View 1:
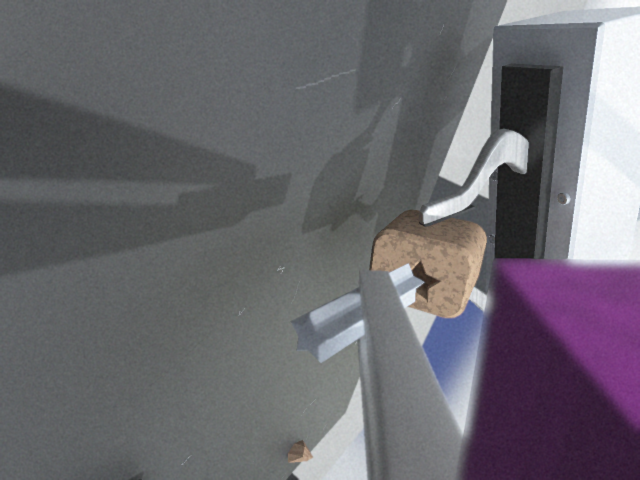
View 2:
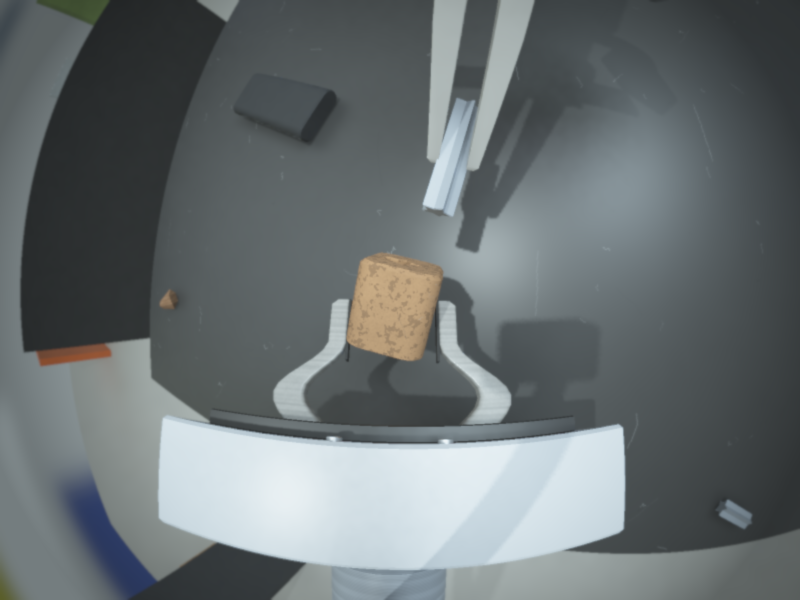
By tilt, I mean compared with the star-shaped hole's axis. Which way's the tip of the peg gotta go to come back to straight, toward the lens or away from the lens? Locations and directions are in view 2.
Away
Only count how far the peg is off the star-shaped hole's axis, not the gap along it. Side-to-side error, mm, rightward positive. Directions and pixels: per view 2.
9.3 mm
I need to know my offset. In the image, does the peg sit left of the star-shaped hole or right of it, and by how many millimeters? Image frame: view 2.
Right of it, 9.3 mm
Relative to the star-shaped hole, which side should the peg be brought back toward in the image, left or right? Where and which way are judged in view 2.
Left
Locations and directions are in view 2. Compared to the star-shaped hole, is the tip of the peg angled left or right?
Left.
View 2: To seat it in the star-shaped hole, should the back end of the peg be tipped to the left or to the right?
left
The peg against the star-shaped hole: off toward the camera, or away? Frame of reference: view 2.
toward the camera
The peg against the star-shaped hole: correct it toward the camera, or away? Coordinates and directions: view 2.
away
